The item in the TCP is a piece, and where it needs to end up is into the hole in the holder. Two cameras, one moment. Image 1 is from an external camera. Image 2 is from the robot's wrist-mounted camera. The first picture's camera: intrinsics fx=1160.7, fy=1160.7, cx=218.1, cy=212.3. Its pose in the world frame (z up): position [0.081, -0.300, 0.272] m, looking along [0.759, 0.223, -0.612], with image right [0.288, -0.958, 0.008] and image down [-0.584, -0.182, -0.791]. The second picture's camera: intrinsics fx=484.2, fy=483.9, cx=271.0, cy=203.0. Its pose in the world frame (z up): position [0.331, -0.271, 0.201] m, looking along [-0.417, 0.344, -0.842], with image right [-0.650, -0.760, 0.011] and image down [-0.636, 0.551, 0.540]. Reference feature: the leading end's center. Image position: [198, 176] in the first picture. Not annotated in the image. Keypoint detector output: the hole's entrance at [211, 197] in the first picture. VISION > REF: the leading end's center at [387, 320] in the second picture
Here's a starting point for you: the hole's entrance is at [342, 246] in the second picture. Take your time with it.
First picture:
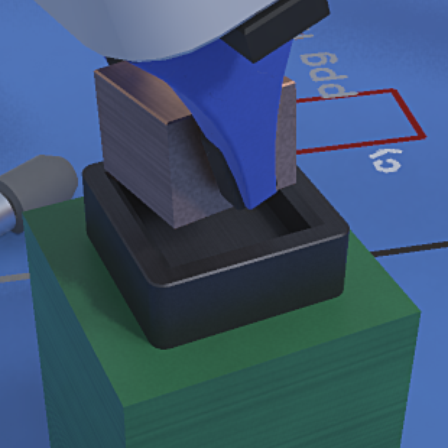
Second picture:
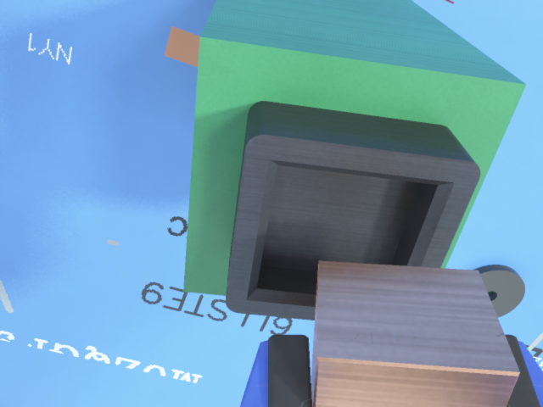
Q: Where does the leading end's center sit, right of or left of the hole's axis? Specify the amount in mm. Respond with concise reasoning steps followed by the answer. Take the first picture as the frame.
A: Leading end at [198, 176], hole at [211, 197]
Gap along the axis ≈ 13.3 mm
Pushed straight in, it lands at [198, 228]
Its miss has a component of 12.9 px left
Scale that way ≈ 4.7 px/mm
Offset = 12.9 / 4.7 = 2.7 mm
=> left, 2.7 mm

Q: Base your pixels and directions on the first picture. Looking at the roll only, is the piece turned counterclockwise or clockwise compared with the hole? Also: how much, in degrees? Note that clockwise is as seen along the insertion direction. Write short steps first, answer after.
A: Across its leading end, its midline runs from [137, 198] to [256, 156]
Matched to the hole, that would run from [133, 194] to [261, 160]
So it's rolled about 8° counterclockwise
=> counterclockwise, 8°

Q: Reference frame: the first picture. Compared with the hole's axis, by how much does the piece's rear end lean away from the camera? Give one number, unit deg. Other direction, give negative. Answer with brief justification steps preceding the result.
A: Leading end at [198, 176]
10 mm back along its center line: [196, 133]
If it were straight, that would be at [198, 135]
The difference has a component of 2.7 px away from the camera
At about 2.83 px/mm, that's 2.7 / 2.83 = 1.0 mm
Its rear end leans asin(1.0 / 10) = 6° that way, so its leading end points toward the camera
=> 6

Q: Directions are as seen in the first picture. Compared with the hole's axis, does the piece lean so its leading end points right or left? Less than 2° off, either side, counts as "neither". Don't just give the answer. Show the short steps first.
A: Leading end at [198, 176]
10 mm back along its center line: [196, 133]
If it were straight, that would be at [198, 135]
The difference has a component of 2.5 px left
At about 5.07 px/mm, that's 2.5 / 5.07 = 0.5 mm
Its rear end leans asin(0.5 / 10) = 3° that way, so its leading end points right
=> right

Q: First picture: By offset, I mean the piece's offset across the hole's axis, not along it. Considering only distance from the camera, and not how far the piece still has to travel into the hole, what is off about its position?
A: It is too close to the camera

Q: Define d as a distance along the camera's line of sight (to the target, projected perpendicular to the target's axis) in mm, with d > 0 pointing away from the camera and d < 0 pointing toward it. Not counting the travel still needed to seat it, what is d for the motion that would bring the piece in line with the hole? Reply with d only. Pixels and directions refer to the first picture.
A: 10.8
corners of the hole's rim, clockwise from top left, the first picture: [116, 175], [246, 142], [312, 220], [171, 260]
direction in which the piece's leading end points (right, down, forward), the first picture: [0.04, 0.84, 0.53]
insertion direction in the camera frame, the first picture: [-0.01, 0.79, 0.61]
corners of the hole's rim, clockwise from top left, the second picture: [278, 170], [441, 190], [394, 308], [256, 294]
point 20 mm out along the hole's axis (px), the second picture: [357, 316]
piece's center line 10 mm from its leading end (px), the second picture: [393, 361]
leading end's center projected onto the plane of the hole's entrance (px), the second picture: [374, 275]

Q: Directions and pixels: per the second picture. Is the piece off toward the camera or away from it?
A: away

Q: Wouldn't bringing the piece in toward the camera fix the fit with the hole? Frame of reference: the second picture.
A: Yes
